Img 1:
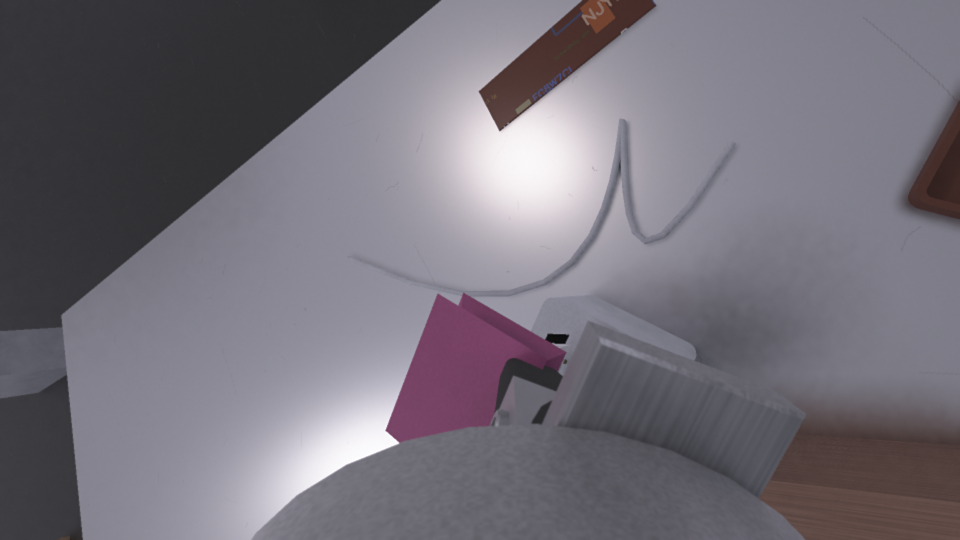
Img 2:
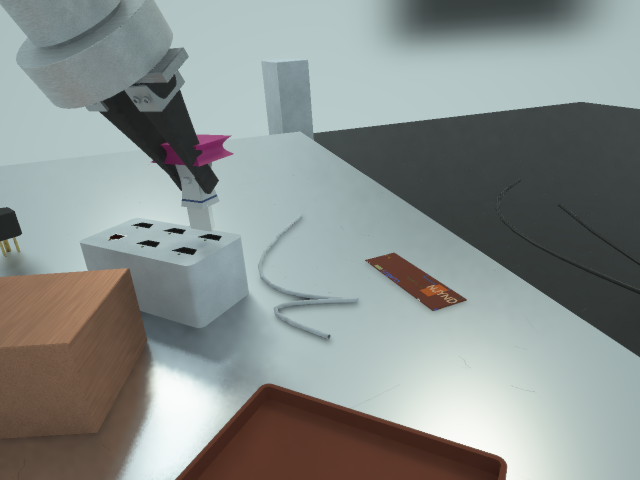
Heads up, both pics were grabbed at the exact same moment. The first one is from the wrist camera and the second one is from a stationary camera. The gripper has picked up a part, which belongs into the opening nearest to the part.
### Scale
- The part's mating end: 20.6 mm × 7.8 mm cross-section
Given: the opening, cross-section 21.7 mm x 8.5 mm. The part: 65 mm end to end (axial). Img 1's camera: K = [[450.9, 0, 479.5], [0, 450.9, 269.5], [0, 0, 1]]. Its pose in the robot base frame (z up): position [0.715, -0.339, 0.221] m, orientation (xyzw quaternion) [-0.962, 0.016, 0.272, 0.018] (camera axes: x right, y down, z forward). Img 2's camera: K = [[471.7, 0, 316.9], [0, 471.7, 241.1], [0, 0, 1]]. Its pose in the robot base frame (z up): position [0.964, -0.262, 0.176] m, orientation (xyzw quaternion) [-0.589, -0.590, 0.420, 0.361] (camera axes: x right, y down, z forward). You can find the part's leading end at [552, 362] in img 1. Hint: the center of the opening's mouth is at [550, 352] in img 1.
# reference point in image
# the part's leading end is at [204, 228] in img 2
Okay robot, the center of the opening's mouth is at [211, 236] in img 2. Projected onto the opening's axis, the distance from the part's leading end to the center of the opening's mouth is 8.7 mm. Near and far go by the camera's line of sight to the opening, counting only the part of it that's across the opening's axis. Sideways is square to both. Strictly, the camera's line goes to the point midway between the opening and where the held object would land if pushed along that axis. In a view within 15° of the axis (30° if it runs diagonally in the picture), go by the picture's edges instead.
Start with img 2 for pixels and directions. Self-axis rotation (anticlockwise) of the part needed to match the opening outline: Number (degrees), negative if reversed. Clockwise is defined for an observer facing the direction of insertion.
0
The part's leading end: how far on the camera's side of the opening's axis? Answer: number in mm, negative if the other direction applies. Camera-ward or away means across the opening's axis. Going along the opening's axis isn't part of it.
3
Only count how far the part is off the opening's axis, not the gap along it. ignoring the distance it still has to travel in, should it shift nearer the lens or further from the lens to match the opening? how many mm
further from the lens, 3 mm
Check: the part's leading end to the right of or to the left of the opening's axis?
left
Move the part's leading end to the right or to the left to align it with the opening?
right
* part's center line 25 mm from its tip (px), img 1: [523, 373]
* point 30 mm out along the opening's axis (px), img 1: [516, 363]
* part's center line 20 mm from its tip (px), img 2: [200, 202]
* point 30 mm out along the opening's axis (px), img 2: [205, 198]
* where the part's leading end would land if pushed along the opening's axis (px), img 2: [206, 239]
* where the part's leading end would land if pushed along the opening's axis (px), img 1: [560, 359]
